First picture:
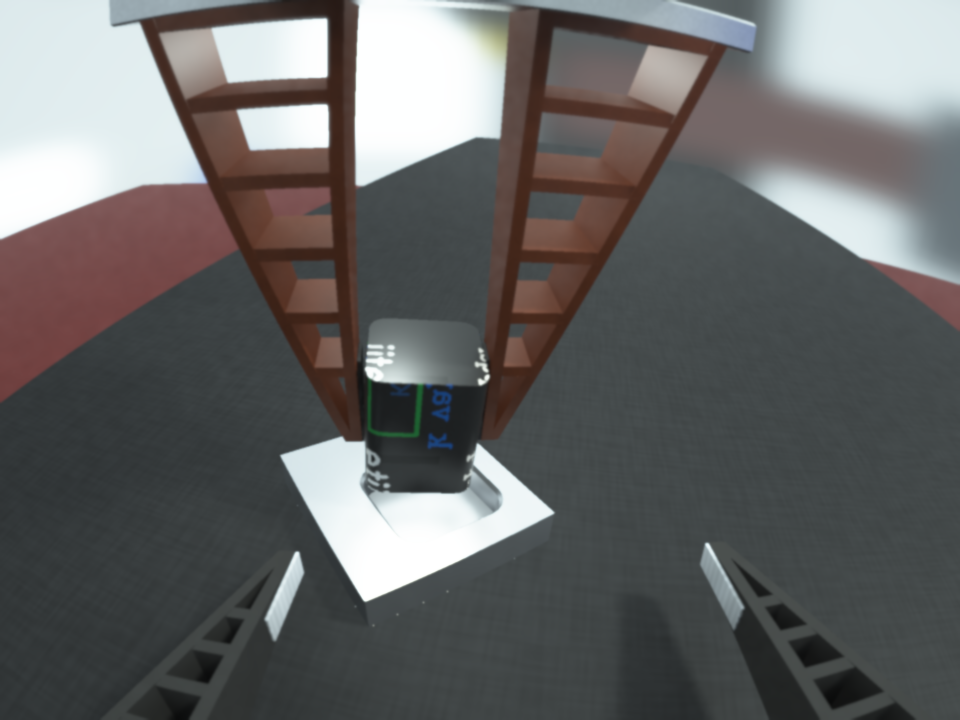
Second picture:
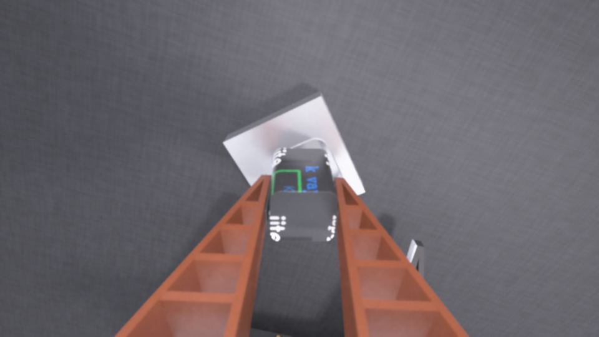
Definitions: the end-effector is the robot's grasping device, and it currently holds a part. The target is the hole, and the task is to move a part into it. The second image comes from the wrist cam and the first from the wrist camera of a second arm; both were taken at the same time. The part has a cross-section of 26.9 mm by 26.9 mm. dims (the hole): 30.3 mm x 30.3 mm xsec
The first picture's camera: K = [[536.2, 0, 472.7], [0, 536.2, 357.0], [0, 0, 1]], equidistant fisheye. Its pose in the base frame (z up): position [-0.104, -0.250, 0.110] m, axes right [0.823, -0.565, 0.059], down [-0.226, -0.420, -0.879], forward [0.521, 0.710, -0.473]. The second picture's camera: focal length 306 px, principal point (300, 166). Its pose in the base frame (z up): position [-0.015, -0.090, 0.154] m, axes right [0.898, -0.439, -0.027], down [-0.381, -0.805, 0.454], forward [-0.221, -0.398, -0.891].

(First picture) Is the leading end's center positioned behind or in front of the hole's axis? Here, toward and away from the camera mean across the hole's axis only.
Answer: Behind

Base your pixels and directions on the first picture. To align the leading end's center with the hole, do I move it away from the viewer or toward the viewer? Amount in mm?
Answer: Toward, 4.1 mm

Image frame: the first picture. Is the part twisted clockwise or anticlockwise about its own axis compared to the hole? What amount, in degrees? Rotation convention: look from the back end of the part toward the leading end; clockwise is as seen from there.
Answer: Clockwise, 28 deg

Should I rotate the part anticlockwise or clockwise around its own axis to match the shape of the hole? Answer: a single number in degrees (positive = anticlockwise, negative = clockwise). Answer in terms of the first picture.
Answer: +28

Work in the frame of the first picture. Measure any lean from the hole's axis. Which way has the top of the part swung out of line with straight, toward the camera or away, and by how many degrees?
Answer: Toward the camera, 5°

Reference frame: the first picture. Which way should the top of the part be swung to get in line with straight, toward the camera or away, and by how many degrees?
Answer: Away from the camera, 5°

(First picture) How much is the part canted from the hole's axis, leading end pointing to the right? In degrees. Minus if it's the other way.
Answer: -3

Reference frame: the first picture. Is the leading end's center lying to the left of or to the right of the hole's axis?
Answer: Left

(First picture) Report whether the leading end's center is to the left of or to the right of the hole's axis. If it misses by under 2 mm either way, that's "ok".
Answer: Left
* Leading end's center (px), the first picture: (416, 456)
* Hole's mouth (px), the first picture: (430, 489)
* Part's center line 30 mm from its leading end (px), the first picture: (424, 363)
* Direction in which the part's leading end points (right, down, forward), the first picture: [-0.12, 0.83, 0.54]
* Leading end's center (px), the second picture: (300, 171)
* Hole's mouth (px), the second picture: (307, 171)
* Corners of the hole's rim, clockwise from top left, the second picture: (268, 159), (321, 136), (345, 183), (294, 203)
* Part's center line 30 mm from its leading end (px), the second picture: (302, 211)
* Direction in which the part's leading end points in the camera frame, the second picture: [-0.03, -0.54, 0.84]
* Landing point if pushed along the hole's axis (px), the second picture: (301, 164)
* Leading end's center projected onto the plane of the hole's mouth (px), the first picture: (416, 479)

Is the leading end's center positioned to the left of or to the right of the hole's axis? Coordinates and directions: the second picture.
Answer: Left

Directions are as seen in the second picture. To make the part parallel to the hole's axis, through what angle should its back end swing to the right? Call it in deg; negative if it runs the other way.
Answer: -3

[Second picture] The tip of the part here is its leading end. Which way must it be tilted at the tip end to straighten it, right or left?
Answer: right

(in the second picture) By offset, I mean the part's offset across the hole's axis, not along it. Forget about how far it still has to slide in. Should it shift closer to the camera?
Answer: No

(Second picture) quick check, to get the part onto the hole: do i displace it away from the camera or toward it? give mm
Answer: away from the camera, 4.2 mm
